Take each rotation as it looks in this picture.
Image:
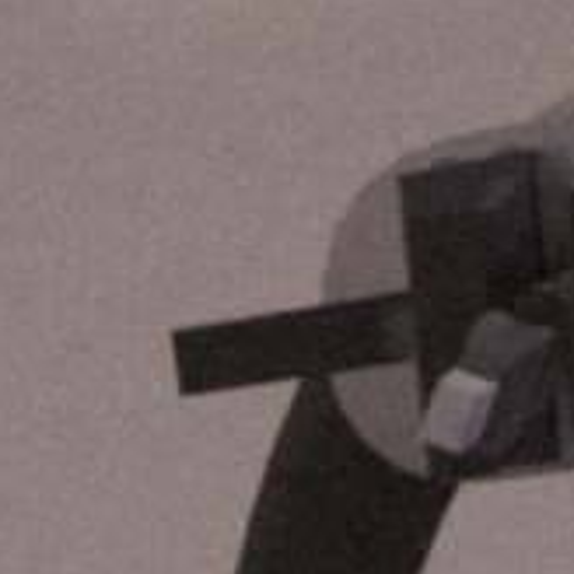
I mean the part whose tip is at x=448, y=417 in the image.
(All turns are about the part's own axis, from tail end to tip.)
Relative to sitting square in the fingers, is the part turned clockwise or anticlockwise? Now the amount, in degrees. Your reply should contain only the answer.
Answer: 27 degrees clockwise
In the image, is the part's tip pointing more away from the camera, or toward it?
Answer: Toward
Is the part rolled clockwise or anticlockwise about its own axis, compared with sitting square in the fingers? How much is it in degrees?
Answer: 27 degrees clockwise
